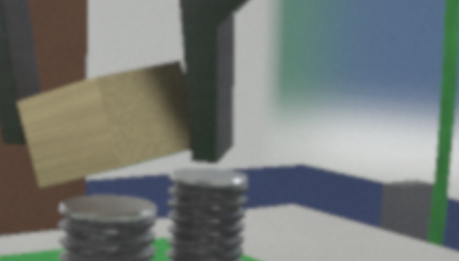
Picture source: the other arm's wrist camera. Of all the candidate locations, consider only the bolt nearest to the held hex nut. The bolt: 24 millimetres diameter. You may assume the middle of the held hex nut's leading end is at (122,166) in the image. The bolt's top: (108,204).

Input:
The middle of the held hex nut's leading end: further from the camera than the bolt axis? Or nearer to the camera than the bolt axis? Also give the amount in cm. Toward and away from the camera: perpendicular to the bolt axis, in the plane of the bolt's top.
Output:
Can't tell exactly from this view: somewhere between 0.20 cm further and 1.30 cm further. I'd look again from closer, or from another side.
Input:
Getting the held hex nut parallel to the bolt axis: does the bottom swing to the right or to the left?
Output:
left
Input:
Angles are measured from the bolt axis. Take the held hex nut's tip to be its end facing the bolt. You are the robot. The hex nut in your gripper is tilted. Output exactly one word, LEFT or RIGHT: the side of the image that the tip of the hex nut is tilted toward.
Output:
RIGHT
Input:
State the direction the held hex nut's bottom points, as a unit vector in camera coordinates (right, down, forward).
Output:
[0.25, 0.96, 0.09]
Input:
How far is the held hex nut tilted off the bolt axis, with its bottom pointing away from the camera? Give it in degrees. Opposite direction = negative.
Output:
-7.7
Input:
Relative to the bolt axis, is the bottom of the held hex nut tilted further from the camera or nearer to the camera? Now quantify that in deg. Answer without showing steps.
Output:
7.7° nearer
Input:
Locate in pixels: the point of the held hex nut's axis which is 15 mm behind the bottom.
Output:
(106,105)
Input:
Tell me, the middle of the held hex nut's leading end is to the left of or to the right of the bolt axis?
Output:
right
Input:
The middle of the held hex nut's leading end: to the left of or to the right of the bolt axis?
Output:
right
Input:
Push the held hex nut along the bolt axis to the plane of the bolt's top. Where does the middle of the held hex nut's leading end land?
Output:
(121,200)
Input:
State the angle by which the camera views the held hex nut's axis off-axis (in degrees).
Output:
88.8
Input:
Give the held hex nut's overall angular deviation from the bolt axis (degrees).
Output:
17.5
